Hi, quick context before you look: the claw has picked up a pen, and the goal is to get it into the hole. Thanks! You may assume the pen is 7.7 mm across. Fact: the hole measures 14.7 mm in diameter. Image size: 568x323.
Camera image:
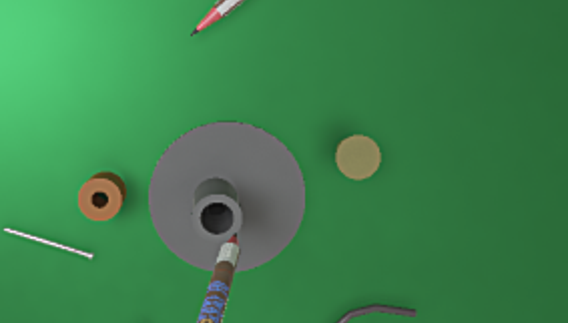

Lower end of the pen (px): (235, 233)
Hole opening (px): (217, 218)
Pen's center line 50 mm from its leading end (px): (218, 291)
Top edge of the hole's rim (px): (217, 202)
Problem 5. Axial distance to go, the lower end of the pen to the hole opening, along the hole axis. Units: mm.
Unclear when looking along the axis: probably 8 to 36 mm. A look from the side would settle it.
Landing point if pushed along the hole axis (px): (234, 227)
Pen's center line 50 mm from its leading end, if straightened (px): (242, 271)
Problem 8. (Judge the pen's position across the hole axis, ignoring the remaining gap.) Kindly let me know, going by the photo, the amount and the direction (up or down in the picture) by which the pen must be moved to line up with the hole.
Up, 4.0 mm
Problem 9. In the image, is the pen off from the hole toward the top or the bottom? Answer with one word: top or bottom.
bottom
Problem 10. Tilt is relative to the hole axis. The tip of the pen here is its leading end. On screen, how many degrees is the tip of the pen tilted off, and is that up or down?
9°, up
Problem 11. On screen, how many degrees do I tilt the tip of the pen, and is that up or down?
9°, down
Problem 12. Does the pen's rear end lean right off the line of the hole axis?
No
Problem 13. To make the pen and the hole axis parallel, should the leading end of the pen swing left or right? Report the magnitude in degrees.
Left, 10°
